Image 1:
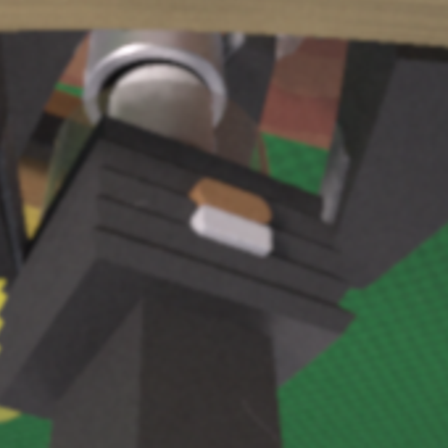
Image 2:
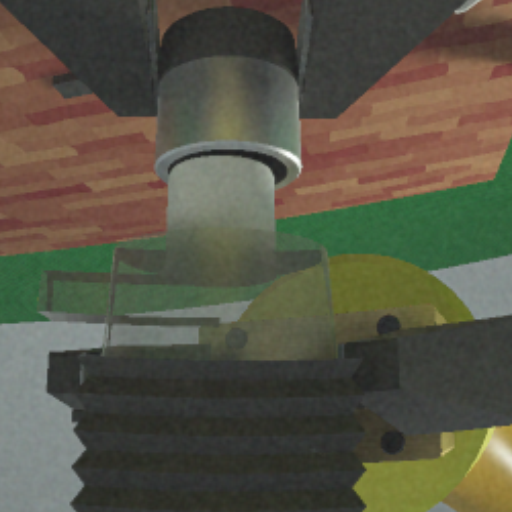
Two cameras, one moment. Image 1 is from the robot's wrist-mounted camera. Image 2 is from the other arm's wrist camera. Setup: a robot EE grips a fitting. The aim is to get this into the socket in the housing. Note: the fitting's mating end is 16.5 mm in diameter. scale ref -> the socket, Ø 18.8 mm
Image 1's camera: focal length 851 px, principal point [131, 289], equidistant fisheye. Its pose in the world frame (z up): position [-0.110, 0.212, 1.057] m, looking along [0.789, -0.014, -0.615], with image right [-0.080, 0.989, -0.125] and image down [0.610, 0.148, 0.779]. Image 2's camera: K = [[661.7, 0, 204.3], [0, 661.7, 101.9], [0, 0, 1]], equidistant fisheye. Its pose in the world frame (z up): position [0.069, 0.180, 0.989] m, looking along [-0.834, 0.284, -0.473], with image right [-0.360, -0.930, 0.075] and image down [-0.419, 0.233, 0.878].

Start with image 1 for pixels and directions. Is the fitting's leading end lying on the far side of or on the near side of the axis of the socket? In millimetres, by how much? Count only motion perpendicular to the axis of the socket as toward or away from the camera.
0.1 mm to the far side
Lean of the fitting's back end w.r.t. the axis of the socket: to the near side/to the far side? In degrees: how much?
0°
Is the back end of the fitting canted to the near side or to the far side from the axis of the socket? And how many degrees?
0°
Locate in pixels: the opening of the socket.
[154, 102]
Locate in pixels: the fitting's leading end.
[161, 103]
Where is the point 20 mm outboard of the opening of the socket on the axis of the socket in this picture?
[152, 192]
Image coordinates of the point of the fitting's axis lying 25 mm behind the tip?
[158, 219]
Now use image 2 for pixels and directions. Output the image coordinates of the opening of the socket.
[227, 173]
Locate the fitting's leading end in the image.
[221, 174]
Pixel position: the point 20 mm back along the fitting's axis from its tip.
[220, 301]
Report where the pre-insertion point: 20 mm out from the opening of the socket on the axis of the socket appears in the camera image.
[227, 299]
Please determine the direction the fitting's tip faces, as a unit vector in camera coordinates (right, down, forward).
[0.02, -0.89, 0.46]
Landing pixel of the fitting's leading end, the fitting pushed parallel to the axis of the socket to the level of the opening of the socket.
[221, 173]
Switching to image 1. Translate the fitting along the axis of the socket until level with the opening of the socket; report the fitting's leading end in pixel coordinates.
[161, 103]
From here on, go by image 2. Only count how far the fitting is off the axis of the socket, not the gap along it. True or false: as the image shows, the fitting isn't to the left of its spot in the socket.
False
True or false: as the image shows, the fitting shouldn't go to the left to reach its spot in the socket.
True
